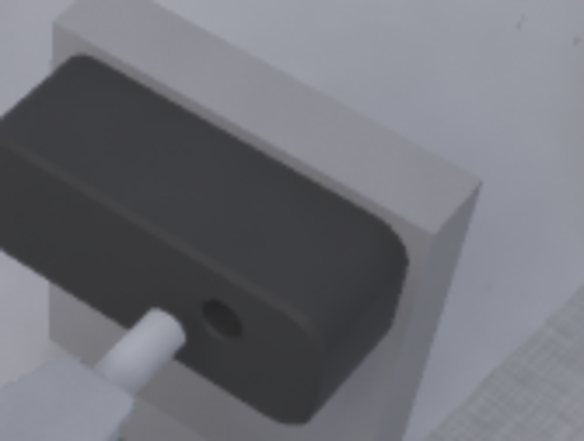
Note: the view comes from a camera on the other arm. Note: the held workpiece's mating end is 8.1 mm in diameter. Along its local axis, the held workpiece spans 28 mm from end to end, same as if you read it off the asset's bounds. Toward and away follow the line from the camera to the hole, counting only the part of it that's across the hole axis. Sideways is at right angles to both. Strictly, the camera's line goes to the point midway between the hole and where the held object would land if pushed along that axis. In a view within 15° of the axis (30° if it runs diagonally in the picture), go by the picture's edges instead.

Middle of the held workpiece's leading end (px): [165, 328]
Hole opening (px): [220, 321]
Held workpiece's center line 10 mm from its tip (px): [130, 364]
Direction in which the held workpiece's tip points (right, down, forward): [0.62, -0.65, 0.44]
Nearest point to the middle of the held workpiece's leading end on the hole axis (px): [199, 343]
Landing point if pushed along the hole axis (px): [187, 306]
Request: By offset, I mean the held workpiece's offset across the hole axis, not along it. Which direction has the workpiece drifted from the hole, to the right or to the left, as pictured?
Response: It has drifted to the left.
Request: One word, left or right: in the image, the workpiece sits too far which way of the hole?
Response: left
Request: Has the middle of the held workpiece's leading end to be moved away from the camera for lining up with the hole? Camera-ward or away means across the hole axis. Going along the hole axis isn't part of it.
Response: No
